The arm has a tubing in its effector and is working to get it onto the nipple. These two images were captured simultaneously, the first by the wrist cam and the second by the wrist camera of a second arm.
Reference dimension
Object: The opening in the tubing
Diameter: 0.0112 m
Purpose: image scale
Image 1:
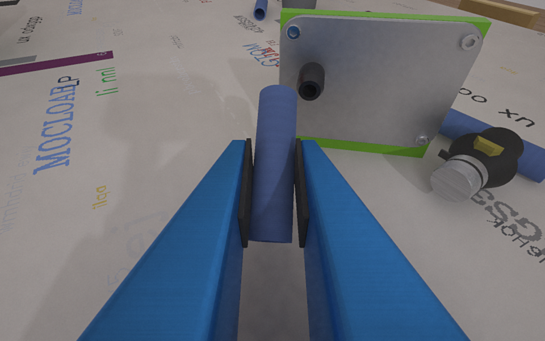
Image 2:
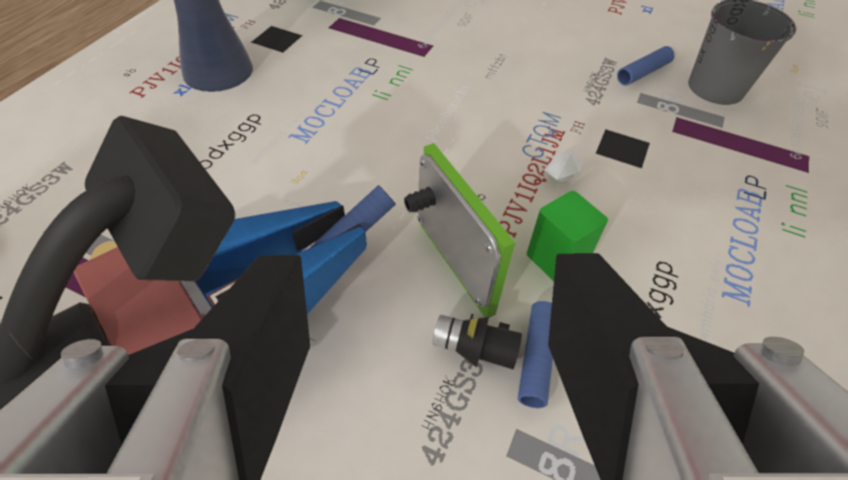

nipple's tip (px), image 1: [309, 91]
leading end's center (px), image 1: [278, 95]
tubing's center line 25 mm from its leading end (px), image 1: [274, 159]
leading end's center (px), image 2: [387, 194]
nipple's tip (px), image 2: [407, 205]
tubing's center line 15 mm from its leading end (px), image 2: [366, 213]
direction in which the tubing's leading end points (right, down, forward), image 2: [0.74, -0.67, -0.05]
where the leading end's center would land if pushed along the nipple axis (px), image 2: [397, 190]
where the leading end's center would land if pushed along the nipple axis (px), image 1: [280, 87]

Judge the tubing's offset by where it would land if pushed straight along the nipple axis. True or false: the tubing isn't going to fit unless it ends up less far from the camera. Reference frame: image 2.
True

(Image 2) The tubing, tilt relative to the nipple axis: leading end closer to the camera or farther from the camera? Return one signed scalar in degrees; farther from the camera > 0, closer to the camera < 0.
-19

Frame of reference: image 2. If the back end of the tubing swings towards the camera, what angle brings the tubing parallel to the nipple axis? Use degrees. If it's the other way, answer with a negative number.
19
